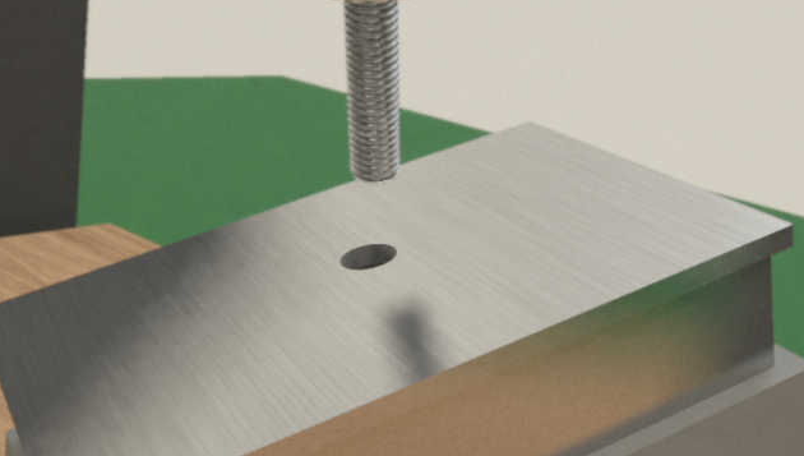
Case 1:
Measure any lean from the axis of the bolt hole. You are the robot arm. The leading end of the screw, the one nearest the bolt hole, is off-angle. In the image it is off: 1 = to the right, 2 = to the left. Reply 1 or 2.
2
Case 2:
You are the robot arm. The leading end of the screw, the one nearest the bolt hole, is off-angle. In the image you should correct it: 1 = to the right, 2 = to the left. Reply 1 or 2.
1
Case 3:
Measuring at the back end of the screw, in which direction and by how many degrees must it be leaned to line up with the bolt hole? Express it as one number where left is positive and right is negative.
+7°
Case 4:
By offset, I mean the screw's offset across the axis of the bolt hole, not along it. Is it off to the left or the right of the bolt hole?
right
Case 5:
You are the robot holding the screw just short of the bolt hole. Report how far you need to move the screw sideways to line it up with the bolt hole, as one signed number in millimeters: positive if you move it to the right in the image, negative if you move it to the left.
-5 mm
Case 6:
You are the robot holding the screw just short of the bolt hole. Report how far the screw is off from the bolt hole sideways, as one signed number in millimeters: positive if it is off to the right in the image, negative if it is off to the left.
+5 mm
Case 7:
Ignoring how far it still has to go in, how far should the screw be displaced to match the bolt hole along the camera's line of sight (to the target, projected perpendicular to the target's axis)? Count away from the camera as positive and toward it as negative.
-6 mm
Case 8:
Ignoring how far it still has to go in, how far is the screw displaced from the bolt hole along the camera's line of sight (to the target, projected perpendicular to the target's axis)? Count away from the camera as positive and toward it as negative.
+6 mm
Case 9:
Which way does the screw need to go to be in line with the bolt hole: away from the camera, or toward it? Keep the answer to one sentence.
It needs to go toward the camera.
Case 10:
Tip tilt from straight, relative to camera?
16° away from the camera.
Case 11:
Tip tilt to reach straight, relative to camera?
16° toward the camera.
